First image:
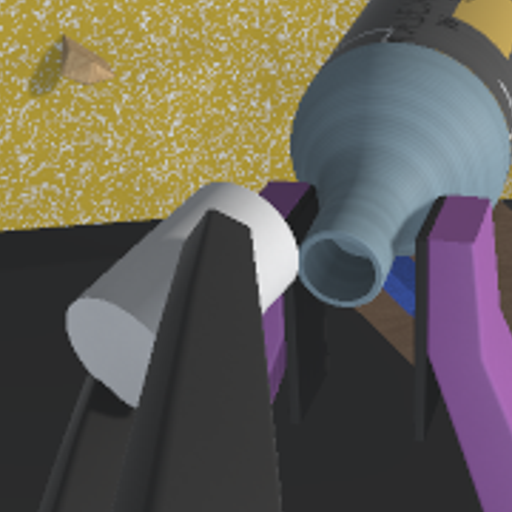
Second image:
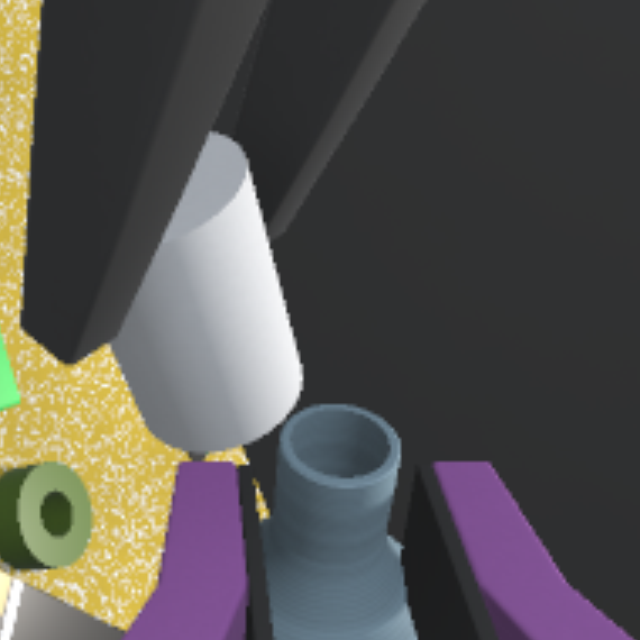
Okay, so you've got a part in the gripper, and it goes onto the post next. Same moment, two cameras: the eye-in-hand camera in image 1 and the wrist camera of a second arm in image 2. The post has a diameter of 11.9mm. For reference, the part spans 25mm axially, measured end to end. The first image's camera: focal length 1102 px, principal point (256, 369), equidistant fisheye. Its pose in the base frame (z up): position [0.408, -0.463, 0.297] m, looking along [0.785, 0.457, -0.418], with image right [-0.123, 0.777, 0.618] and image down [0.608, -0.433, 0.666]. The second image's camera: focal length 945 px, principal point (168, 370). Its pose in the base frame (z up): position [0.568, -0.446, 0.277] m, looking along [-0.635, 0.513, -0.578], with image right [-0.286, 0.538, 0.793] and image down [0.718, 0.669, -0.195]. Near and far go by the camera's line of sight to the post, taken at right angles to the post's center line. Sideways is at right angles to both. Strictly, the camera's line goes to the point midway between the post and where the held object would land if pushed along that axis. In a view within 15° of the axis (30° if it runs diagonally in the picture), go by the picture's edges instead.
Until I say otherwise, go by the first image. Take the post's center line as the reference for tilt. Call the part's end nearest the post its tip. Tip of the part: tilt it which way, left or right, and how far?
11° to the left
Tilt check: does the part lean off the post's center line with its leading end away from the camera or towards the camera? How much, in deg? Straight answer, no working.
Towards, 12°
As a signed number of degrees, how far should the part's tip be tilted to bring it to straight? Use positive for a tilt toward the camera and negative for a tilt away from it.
-12°
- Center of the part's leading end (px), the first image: (244, 236)
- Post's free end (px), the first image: (339, 270)
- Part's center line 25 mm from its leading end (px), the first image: (122, 356)
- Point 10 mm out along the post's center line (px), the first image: (316, 315)
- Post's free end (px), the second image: (340, 442)
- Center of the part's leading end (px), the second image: (220, 389)
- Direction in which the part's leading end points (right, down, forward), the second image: [0.28, 0.69, 0.67]
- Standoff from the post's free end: 2.4 mm
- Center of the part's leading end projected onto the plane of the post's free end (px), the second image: (220, 407)
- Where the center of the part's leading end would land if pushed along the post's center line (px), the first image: (250, 226)
